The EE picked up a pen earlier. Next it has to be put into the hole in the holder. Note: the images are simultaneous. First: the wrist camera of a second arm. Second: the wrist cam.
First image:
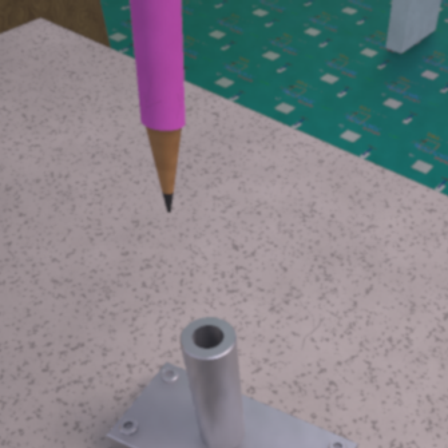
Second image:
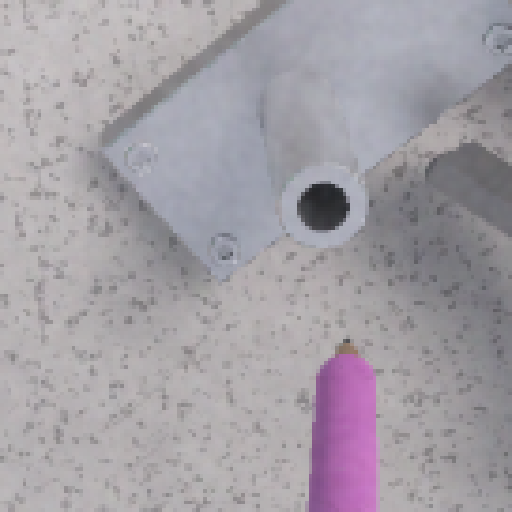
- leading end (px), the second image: [347, 340]
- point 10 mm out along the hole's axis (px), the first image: [203, 309]
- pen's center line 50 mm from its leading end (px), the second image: [343, 477]
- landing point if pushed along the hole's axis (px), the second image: [320, 230]
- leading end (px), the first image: [169, 211]
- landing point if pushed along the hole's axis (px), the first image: [193, 340]
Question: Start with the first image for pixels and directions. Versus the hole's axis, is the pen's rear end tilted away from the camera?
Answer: yes
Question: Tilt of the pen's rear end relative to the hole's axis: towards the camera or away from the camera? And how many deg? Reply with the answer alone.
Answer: away, 8°
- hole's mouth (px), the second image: [323, 207]
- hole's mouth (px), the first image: [207, 336]
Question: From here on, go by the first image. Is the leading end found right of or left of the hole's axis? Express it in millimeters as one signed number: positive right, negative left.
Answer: -4
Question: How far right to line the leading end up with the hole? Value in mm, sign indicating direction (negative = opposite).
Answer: 4
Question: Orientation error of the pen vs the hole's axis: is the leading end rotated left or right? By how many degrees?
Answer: left, 6°
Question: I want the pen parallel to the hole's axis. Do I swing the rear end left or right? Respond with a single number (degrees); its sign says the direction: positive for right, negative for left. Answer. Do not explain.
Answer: -6
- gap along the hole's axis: 40 mm
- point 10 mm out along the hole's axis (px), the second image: [329, 232]
